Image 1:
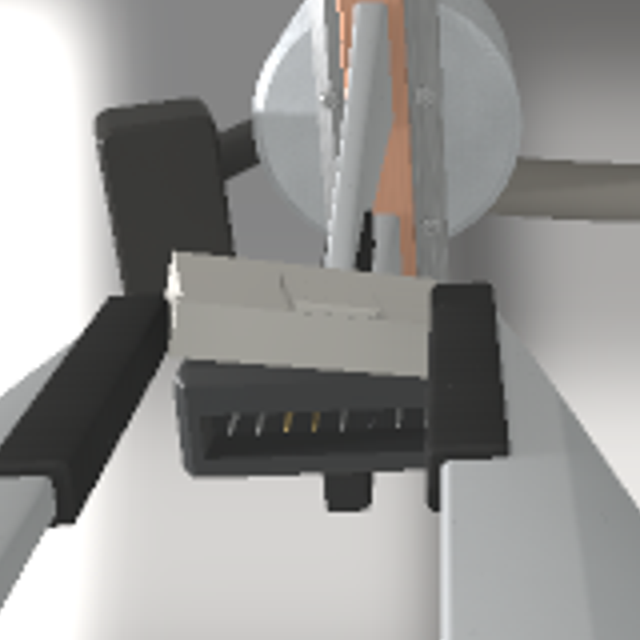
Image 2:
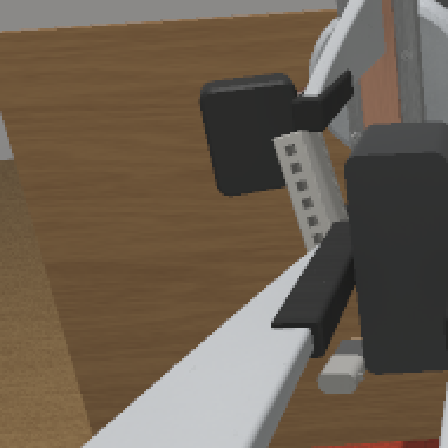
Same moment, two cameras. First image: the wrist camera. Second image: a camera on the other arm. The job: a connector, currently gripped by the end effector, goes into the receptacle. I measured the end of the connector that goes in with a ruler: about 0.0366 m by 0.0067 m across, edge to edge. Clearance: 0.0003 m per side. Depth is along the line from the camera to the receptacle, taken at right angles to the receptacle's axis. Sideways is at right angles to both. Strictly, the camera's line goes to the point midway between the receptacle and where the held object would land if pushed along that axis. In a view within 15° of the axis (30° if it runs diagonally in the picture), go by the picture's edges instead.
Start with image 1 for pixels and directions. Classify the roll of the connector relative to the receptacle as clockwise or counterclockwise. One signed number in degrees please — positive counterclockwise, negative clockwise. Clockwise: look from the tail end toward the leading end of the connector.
-14
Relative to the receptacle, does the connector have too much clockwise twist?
Yes.
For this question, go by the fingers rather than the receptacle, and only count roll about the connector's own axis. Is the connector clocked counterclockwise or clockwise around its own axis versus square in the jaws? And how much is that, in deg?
15° clockwise
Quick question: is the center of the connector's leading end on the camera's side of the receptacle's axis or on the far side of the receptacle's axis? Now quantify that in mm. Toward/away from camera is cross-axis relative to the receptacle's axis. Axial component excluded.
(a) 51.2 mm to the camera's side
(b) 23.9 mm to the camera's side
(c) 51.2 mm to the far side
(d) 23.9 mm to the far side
b
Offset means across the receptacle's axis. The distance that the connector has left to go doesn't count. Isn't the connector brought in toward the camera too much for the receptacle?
Yes
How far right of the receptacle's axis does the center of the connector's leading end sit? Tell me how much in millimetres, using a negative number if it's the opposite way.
-8.0
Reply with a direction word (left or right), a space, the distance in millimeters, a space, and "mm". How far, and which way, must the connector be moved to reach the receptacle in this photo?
right 8.0 mm
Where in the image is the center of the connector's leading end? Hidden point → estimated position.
[304, 287]
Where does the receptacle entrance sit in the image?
[326, 433]
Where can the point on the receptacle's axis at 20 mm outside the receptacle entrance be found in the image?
[312, 504]
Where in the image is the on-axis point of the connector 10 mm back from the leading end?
[317, 314]
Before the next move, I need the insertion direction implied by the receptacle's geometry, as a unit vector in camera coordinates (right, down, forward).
[-0.03, -0.32, 0.95]
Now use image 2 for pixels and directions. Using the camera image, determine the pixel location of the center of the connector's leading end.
[310, 212]
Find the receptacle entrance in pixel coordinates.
[420, 218]
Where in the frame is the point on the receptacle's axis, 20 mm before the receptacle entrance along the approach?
[426, 189]
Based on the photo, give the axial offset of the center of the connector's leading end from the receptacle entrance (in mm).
5.1
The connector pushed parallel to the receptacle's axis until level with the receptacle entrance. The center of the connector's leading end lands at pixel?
[305, 220]
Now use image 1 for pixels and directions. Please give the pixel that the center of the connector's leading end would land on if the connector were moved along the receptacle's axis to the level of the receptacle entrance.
[308, 274]
